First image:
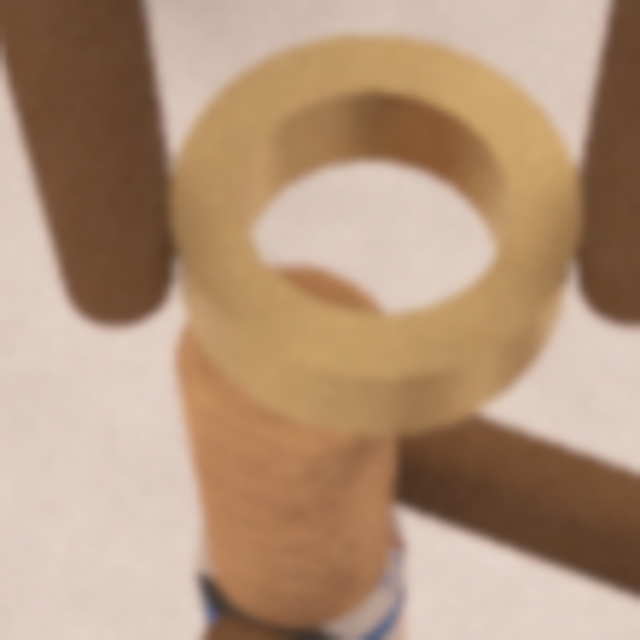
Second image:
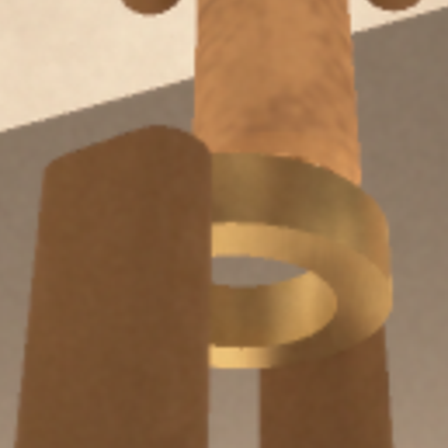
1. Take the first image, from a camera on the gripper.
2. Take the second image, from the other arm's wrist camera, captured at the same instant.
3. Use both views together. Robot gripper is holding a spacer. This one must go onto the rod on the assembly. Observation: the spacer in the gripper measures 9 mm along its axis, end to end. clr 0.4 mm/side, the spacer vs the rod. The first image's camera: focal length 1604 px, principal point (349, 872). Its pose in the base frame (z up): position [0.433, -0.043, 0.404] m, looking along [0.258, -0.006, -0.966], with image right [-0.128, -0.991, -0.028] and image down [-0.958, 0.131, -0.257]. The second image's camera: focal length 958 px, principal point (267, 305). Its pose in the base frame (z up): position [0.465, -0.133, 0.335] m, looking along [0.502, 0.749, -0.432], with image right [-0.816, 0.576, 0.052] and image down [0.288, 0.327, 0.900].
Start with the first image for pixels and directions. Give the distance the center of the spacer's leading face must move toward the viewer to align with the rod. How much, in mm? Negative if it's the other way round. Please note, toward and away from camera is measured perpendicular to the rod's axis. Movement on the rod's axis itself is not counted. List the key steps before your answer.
The first image: leading end at (372, 266), rod at (286, 346)
The second image: leading end at (239, 240), rod at (276, 195)
Let g be the gap along the axis, d the offset away from the first image's camera, and s the offset to the right in the first image
s ≈ 8.2 mm
In the first image it looks 6.3 mm out along the axis: 0.57 g + 0.82 d - 0.04 s = 6.3
In the second image it looks 5.2 mm out along the axis: 0.84 g + 0.26 d - 0.47 s = 5.2
Solving: g = 10.5 mm, d = 0.8 mm
Answer: 0.8
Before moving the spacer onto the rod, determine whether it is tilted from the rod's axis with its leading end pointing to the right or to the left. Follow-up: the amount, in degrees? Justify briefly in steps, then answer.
Leading end at (372, 266)
10 mm back along its center line: (377, 188)
If it were straight, that would be at (373, 189)
The difference has a component of 4.1 px to the right
At about 11.9 px/mm, that's 4.1 / 11.9 = 0.3 mm
Its tail end leans asin(0.3 / 10) = 2° that way, so its leading end points to the left
Answer: 2° left
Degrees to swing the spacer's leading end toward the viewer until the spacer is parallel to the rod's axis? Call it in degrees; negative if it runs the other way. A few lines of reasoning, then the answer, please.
If it were straight, the spacer would be seen about 37° from end-on
It's seen about 38° from end-on
Its tail end leans 38 - 37 = 1° away from the viewer, so its leading end points toward the viewer
Answer: -1
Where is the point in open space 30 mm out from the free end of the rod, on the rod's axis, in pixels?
(269, 115)
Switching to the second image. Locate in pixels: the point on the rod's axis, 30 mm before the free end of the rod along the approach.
(281, 416)
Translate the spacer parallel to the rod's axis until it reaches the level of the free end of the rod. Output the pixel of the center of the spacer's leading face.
(239, 165)
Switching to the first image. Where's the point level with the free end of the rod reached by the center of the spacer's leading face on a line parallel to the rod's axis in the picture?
(371, 337)
